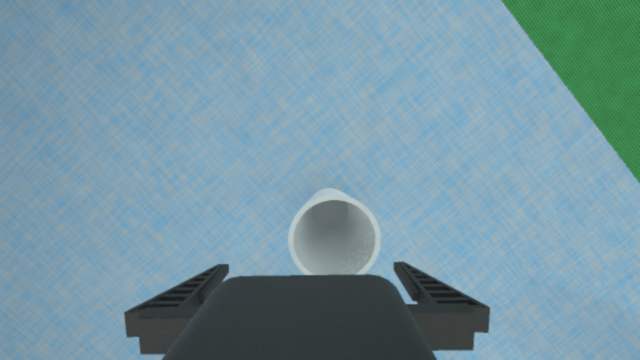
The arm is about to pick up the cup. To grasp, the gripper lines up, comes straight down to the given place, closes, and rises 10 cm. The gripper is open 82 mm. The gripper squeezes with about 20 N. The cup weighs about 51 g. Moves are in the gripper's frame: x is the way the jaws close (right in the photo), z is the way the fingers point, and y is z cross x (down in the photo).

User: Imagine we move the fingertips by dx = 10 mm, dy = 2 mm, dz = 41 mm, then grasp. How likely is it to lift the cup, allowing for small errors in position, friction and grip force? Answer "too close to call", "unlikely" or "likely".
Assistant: unlikely
